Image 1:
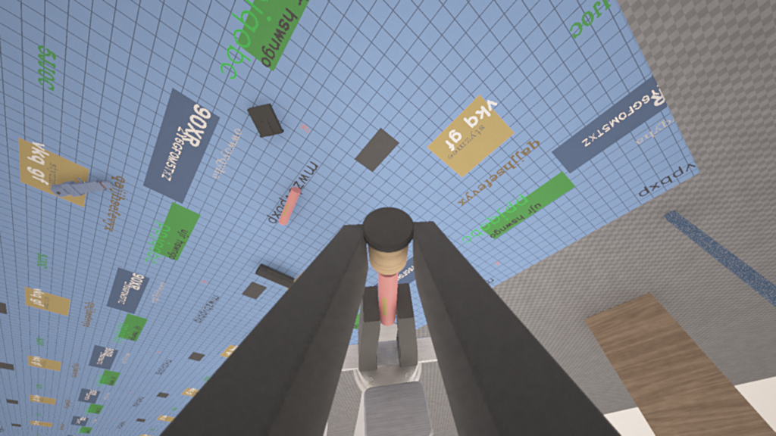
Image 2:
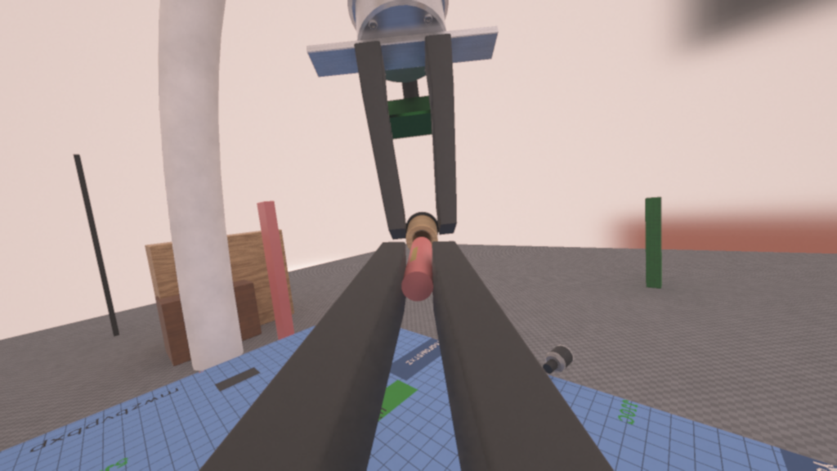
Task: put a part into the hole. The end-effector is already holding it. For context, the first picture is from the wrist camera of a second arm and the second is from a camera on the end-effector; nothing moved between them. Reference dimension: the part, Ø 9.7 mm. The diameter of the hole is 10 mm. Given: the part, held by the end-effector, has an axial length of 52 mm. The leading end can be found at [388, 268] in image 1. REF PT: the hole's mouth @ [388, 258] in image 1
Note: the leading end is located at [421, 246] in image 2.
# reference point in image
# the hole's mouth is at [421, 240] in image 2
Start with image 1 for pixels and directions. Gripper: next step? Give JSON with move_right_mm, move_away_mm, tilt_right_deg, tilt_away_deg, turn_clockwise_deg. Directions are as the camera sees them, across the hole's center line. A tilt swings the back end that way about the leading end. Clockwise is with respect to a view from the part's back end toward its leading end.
{"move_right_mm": 0.0, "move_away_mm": 0.0, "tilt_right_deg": 0, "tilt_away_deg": 7, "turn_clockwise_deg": 0}
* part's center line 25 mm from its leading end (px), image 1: [387, 295]
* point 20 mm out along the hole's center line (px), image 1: [387, 278]
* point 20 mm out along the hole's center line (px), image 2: [421, 254]
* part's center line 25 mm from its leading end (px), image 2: [420, 261]
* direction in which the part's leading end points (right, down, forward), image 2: [0.04, -0.19, 0.98]
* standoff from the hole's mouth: 9.8 mm
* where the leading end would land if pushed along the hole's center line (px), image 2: [421, 240]
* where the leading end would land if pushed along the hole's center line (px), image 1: [388, 258]
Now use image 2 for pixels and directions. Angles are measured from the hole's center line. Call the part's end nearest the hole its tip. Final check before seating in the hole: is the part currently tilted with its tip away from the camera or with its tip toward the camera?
It is tilted with its tip 6.7° away from the camera.
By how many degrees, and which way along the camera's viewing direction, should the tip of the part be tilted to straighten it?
6.7° toward the camera
